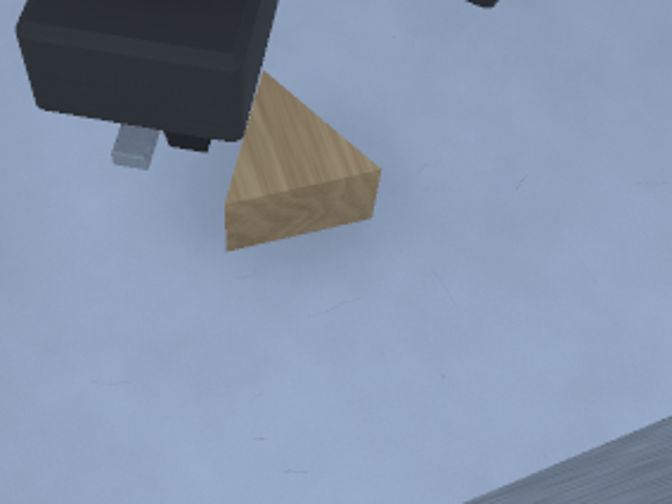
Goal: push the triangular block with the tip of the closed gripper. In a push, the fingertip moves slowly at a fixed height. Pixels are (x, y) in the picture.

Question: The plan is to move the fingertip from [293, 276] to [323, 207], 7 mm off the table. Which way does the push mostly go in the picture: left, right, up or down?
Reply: up

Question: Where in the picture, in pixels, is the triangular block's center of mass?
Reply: [287, 171]

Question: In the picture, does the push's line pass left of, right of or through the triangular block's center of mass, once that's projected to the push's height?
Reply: Right of it

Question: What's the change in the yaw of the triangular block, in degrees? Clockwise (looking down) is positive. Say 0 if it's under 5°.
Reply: -21
